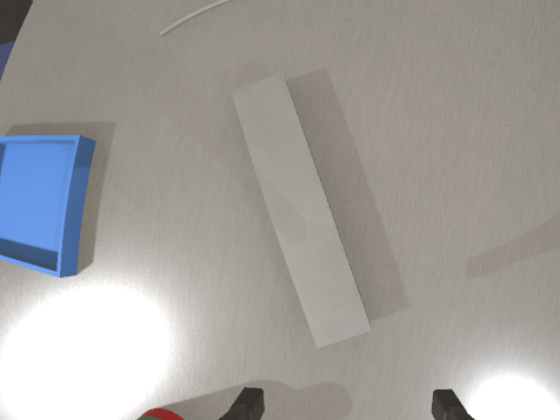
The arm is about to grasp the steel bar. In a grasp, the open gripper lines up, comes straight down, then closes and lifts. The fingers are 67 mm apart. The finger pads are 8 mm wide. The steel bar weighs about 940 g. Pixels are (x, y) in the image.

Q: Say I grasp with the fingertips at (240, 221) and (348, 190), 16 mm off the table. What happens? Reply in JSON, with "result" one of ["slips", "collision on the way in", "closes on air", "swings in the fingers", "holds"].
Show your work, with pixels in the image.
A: Way in: clear.
The fingers overlap it by 6 mm from their tips.
Width at the pads: 33 mm
Once gripped, the pads press on it head-on.
Weight: about 940 g
Center of mass: (299, 206), 1 mm horizontally from the middle of where it's gripped
The pads can hold that.
Answer: {"result": "holds"}
